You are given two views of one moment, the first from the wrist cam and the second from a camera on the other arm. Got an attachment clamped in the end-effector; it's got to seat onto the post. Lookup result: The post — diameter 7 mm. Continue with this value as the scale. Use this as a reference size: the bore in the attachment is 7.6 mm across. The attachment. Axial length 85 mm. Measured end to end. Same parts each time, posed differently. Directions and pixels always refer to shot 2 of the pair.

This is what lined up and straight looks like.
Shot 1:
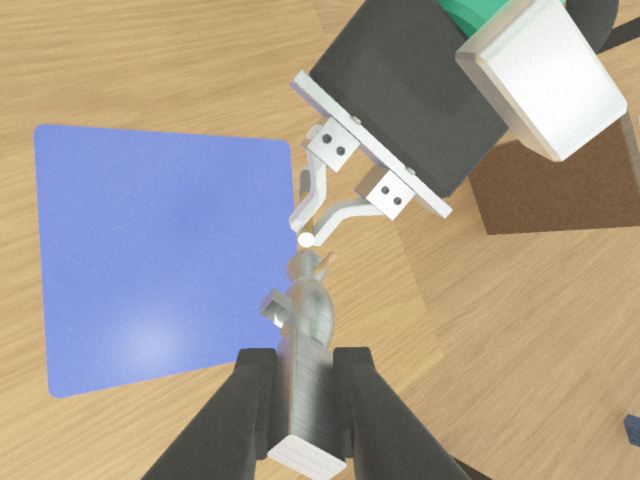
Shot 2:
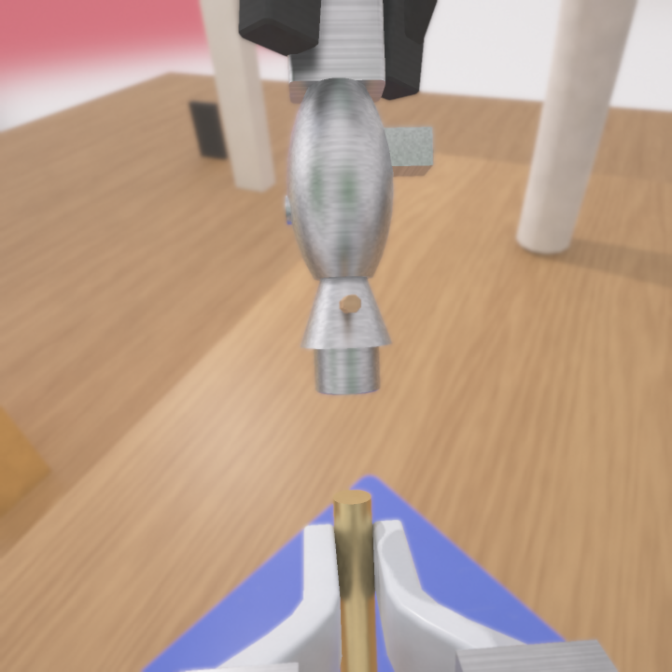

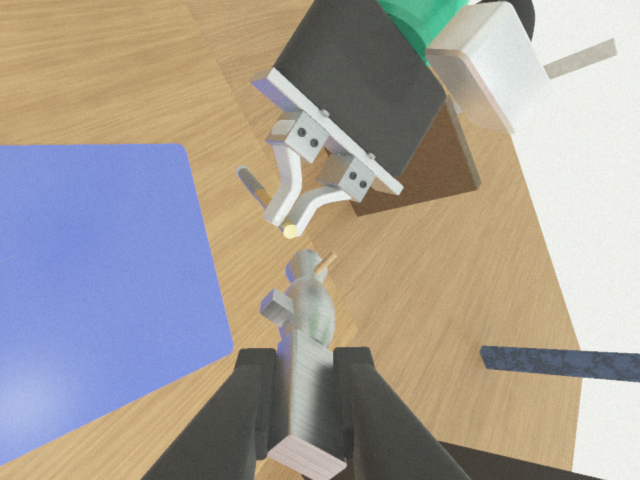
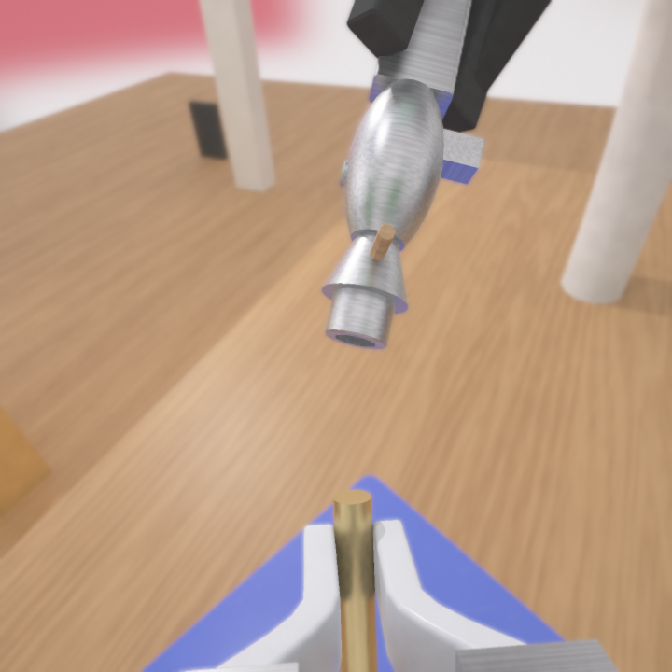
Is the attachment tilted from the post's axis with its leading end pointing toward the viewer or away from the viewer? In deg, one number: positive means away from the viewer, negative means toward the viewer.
-15

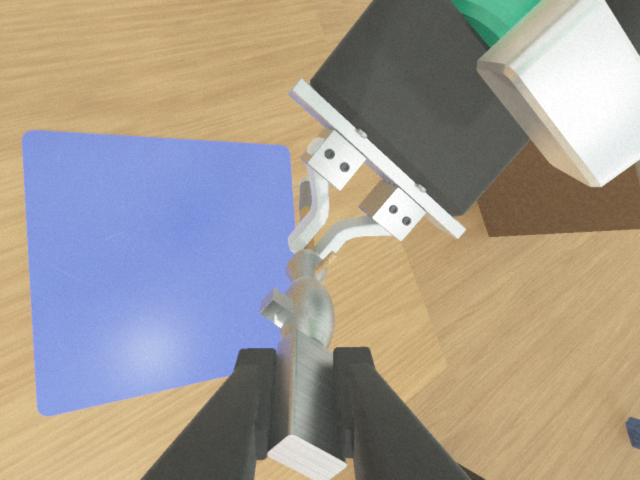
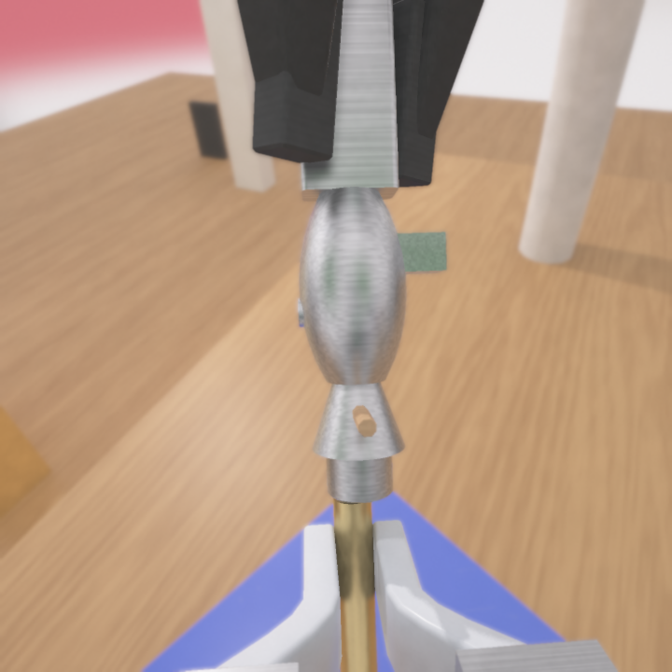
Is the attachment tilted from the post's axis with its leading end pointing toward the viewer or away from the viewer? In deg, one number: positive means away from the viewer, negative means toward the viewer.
0

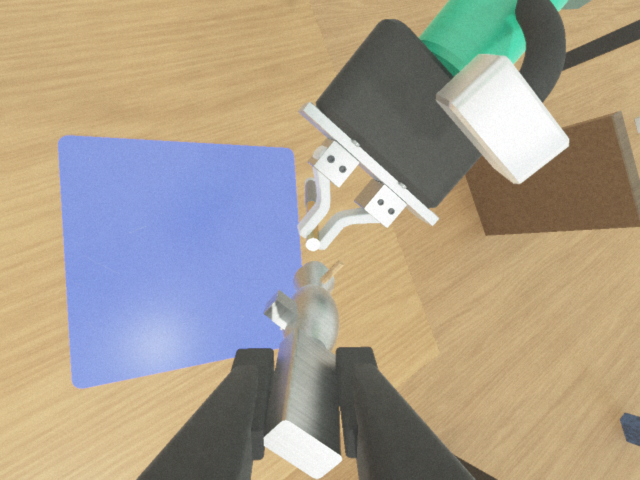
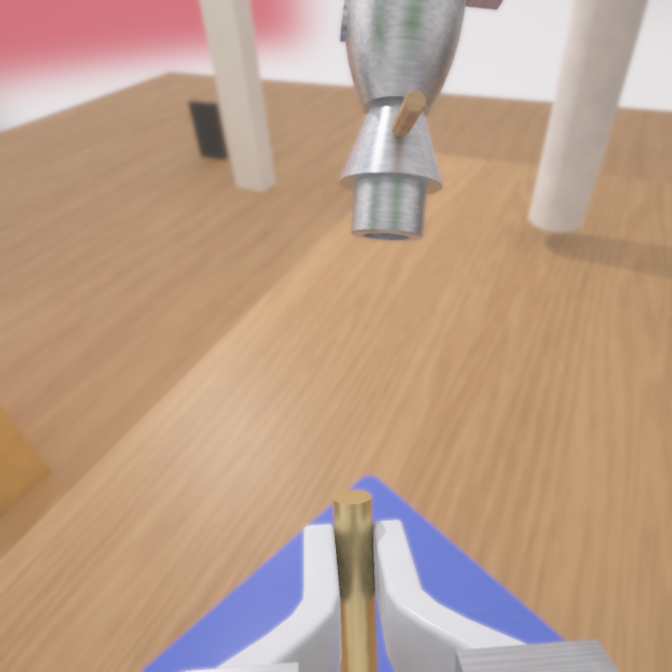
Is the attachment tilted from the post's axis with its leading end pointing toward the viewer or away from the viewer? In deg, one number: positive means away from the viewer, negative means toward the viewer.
2

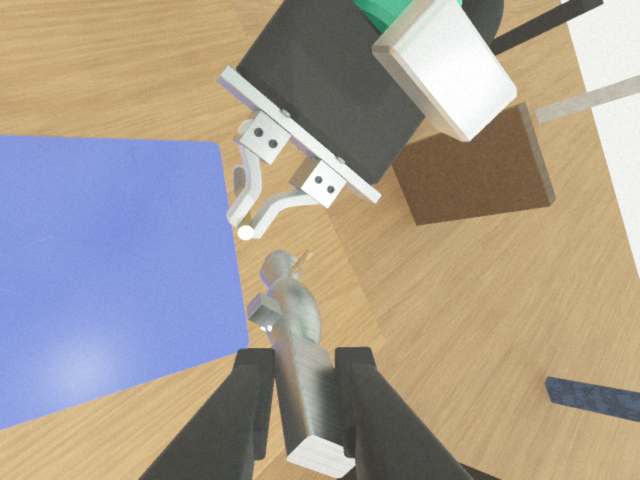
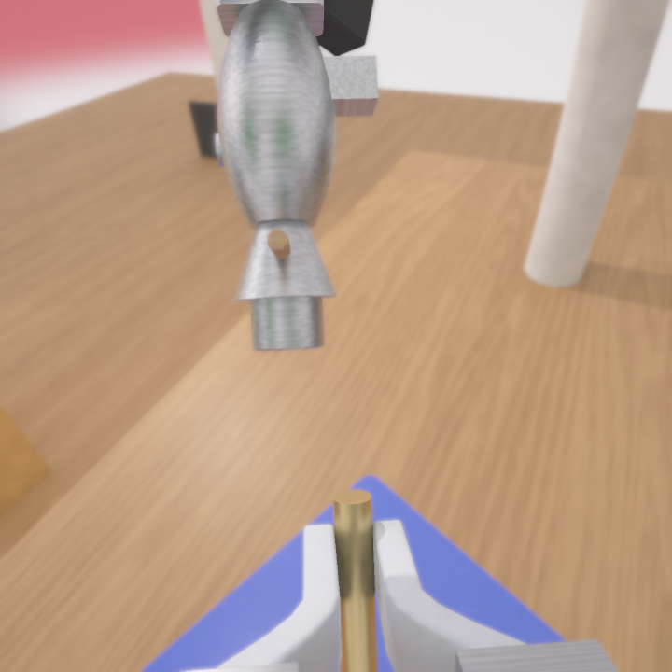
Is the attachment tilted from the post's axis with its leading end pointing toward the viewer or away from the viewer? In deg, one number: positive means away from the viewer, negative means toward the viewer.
0

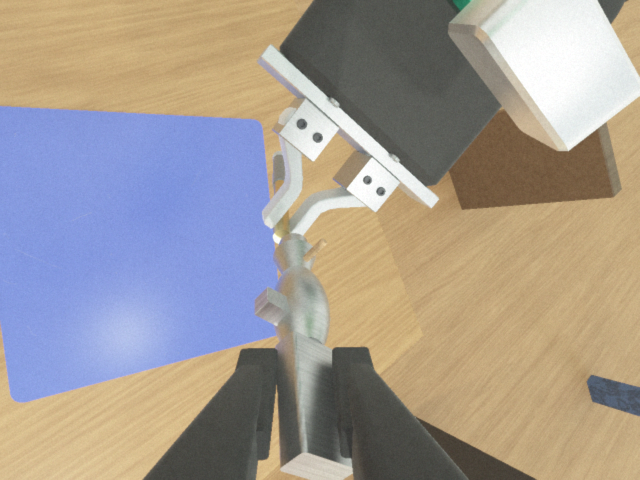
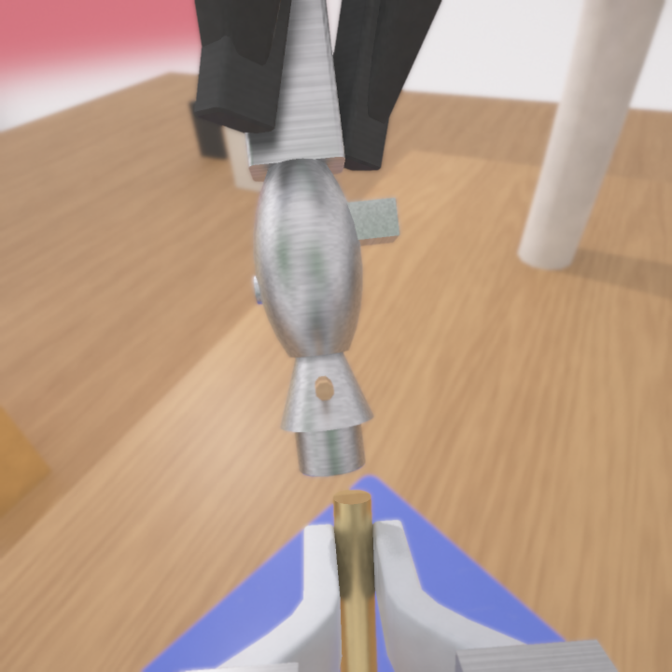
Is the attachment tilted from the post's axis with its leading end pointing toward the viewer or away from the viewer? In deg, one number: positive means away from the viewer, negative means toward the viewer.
-3
